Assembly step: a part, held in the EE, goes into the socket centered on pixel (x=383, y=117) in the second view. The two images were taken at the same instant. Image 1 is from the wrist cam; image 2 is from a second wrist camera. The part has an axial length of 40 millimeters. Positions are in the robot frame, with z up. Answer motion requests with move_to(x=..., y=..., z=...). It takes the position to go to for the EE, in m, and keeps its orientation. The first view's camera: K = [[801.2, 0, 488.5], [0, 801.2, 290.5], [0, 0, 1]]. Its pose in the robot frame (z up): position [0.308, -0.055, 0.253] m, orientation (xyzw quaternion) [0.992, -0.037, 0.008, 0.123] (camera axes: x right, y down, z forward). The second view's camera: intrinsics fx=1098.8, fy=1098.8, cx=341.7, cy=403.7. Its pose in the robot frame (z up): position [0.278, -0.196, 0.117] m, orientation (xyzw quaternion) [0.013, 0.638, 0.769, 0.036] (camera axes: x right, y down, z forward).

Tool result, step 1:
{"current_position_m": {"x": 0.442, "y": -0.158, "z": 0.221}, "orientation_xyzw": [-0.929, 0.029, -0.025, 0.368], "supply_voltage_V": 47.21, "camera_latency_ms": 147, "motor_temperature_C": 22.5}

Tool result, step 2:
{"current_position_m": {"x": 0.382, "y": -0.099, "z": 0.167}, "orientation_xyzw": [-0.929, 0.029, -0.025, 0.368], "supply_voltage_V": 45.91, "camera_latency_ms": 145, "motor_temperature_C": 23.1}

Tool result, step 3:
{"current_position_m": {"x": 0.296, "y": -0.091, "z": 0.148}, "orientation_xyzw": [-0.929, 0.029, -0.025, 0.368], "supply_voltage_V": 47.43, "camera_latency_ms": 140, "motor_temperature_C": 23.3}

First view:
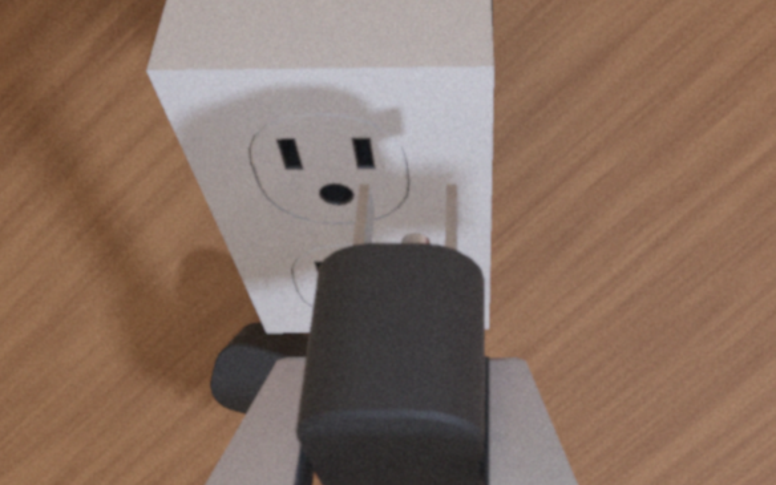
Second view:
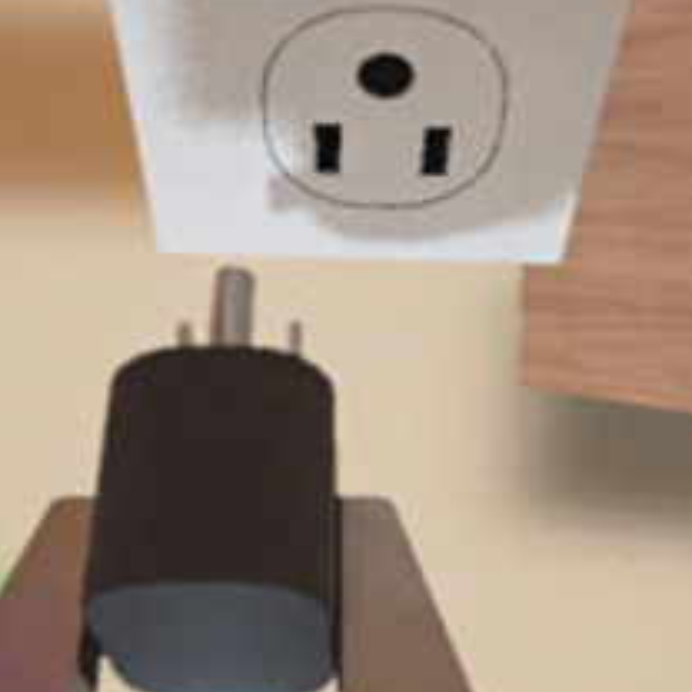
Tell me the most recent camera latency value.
140 ms
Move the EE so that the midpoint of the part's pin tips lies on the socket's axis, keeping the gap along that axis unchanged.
move_to(x=0.280, y=-0.098, z=0.140)
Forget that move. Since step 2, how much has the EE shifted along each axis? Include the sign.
{"x": -0.086, "y": 0.008, "z": -0.019}
